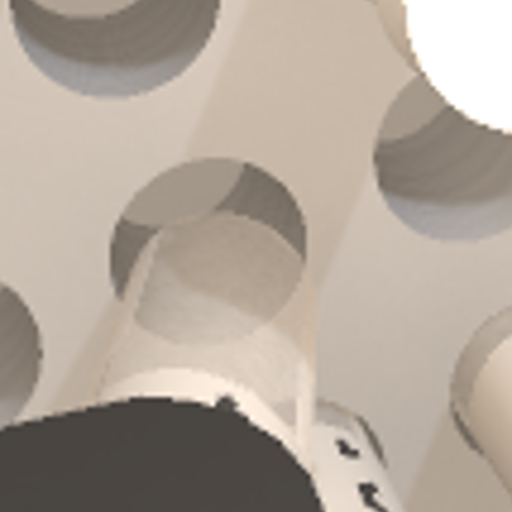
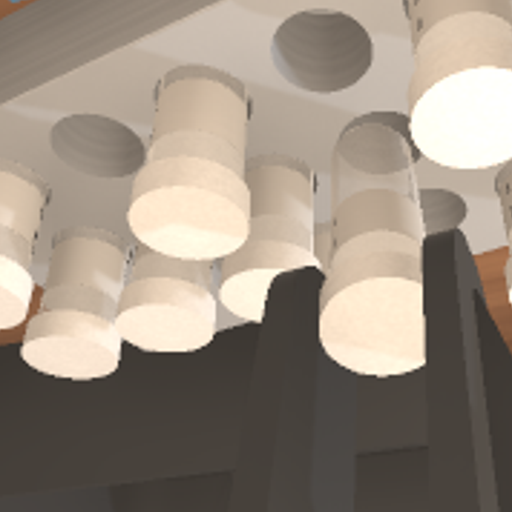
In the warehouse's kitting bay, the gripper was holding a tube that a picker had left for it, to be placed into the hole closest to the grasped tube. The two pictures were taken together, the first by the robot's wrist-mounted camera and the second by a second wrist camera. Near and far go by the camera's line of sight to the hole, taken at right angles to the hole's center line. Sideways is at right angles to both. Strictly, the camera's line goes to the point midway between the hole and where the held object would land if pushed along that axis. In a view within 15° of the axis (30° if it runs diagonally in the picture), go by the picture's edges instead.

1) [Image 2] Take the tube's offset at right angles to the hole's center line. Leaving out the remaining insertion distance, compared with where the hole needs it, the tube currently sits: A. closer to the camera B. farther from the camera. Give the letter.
B
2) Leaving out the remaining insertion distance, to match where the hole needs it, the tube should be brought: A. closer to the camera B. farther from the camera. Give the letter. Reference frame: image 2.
A
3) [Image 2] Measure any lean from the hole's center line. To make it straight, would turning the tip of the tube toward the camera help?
Yes
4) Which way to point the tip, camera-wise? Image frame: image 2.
Toward the camera.
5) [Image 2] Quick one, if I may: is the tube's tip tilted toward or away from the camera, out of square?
Away
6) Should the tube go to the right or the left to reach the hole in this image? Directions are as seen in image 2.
The right
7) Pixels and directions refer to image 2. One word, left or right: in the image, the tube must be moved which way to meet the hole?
right
